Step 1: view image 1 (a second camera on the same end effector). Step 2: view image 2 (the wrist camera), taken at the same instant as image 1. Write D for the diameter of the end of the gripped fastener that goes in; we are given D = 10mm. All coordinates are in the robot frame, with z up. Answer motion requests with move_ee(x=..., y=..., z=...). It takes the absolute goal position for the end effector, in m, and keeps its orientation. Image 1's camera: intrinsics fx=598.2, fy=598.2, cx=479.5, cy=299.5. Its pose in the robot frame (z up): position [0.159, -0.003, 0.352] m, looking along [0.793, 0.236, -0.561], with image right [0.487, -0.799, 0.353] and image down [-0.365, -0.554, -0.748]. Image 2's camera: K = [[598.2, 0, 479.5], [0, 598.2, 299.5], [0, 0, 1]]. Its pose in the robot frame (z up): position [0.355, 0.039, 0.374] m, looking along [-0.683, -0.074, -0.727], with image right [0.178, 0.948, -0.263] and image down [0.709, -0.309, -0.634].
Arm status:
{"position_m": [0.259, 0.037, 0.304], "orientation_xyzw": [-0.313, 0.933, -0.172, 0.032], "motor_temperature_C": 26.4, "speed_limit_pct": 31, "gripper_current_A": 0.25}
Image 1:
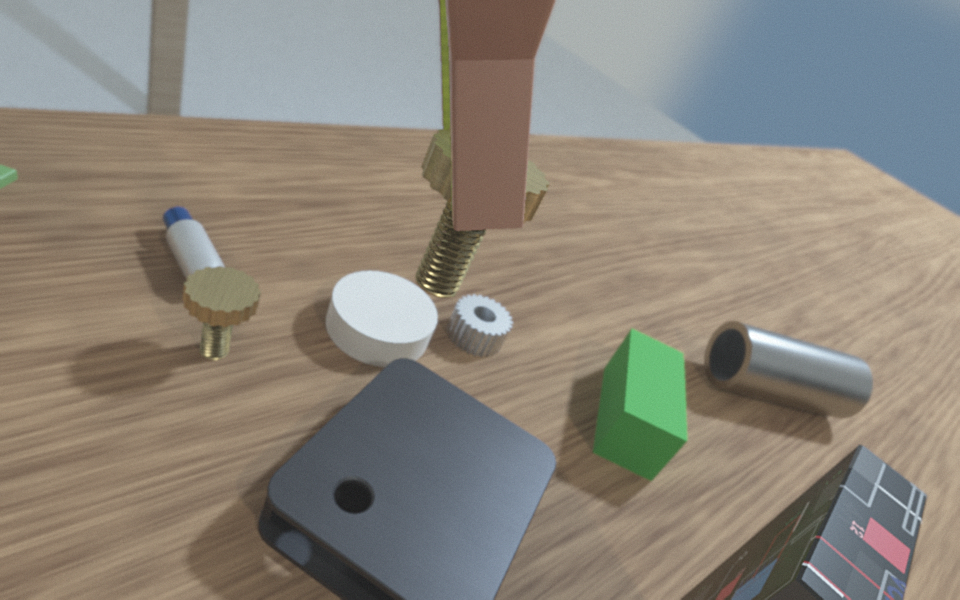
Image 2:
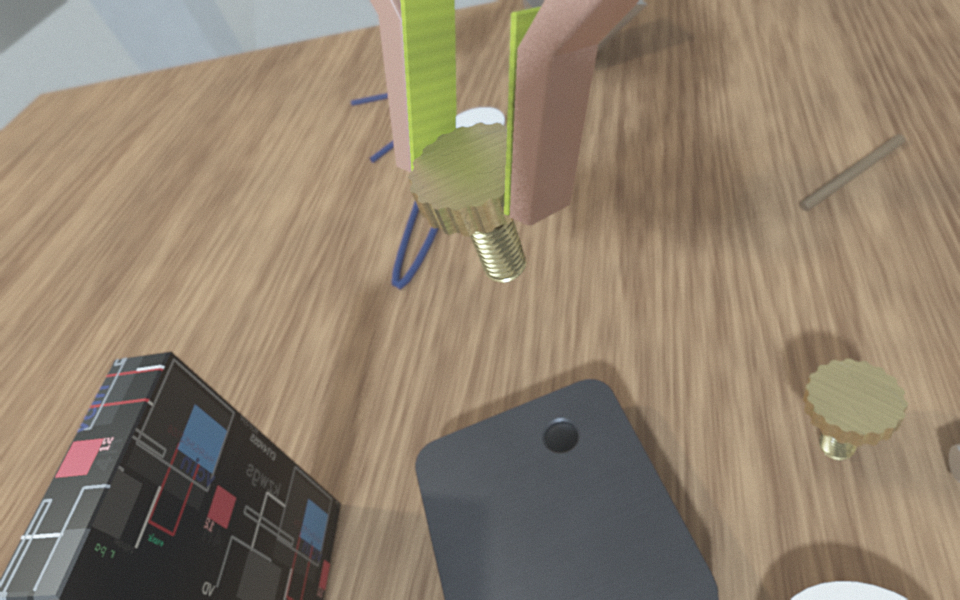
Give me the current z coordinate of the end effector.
0.304 m
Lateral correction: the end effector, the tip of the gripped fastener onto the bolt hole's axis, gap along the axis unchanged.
move_ee(x=0.260, y=0.036, z=0.304)
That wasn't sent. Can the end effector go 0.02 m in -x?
move_ee(x=0.239, y=0.037, z=0.304)
